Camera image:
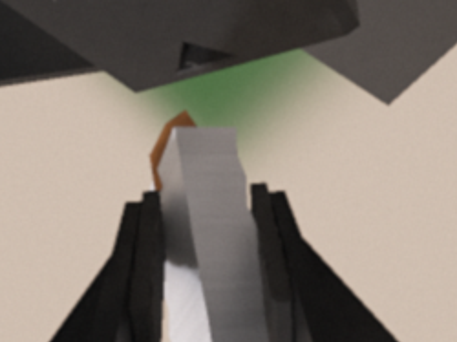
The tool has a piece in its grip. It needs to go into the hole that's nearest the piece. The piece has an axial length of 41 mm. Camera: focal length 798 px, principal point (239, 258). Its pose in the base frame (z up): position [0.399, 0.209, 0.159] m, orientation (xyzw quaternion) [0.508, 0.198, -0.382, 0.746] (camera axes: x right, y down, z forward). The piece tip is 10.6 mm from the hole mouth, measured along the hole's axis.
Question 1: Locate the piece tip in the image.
(181, 118)
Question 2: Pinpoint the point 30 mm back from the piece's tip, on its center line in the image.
(215, 313)
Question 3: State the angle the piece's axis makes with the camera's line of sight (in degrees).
59°
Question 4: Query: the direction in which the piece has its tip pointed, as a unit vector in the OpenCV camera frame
[-0.18, -0.92, 0.36]
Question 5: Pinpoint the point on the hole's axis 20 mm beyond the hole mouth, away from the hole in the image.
(213, 184)
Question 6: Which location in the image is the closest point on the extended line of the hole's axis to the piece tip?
(207, 124)
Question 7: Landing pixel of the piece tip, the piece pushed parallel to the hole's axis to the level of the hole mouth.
(174, 51)
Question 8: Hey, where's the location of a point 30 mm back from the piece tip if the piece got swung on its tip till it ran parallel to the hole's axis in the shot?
(202, 323)
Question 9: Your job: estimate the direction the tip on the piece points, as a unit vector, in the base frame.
[-0.85, -0.44, -0.29]
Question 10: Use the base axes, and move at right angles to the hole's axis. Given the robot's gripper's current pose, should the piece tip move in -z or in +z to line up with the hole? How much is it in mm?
-z, 1.0 mm
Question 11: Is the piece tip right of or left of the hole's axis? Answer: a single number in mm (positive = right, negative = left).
-3.7
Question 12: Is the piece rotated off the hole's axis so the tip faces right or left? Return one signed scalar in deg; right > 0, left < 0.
-4
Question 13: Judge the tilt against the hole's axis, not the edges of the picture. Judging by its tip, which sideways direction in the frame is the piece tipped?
Left
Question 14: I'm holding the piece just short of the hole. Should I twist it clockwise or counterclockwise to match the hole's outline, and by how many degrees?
Counterclockwise, 39 degrees.
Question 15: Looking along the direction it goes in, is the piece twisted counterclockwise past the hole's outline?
No.
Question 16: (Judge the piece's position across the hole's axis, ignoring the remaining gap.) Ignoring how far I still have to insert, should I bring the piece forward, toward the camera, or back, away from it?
I should bring it back.
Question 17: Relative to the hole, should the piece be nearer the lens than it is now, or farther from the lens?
Farther
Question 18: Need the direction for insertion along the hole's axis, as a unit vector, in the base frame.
[-0.84, -0.33, -0.44]
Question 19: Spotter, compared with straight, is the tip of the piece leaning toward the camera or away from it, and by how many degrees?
Away from the camera, 10°
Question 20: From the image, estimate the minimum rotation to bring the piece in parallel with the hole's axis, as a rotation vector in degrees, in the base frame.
[6, -7, -5]
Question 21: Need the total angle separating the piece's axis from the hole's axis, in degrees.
11°
